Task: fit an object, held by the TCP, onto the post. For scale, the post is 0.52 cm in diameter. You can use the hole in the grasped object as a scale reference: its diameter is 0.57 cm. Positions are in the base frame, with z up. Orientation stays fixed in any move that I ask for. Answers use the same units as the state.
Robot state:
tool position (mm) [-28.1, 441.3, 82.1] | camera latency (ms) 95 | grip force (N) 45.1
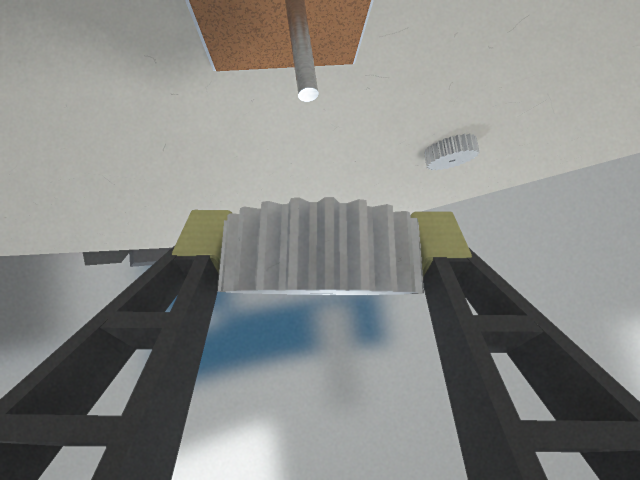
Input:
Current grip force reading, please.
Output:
45.1 N
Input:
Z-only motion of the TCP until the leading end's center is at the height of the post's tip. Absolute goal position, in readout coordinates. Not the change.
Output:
[-28.1, 441.3, 46.2]
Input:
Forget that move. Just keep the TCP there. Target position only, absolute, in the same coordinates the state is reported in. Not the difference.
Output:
[-28.1, 441.3, 82.1]
